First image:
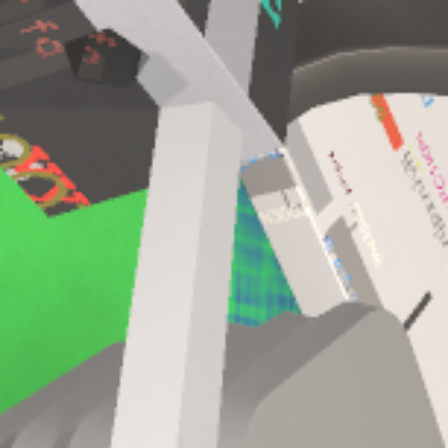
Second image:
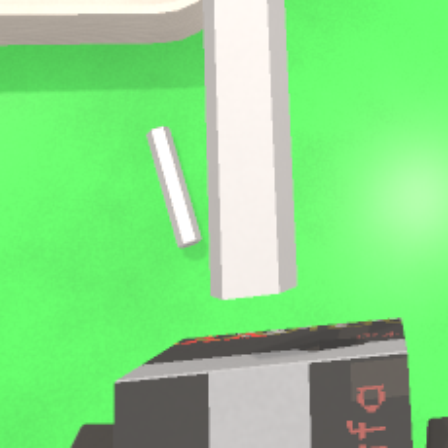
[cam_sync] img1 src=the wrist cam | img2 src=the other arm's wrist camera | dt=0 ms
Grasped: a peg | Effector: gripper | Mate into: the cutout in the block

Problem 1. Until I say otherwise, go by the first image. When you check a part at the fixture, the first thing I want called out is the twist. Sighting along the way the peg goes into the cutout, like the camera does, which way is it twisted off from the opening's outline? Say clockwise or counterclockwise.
clockwise

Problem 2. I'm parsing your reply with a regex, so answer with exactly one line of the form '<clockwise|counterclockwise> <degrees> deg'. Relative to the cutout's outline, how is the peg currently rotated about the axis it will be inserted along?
clockwise 14 deg

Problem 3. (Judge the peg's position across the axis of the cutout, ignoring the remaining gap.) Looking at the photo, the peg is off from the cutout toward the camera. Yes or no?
No

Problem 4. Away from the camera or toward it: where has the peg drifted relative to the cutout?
Away from it

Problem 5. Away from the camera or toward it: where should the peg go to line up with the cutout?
Toward it

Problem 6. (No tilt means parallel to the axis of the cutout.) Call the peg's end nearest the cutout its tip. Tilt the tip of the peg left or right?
Right

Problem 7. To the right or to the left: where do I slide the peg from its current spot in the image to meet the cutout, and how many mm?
To the left, 11.3 mm

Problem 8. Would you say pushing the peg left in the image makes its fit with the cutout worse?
No
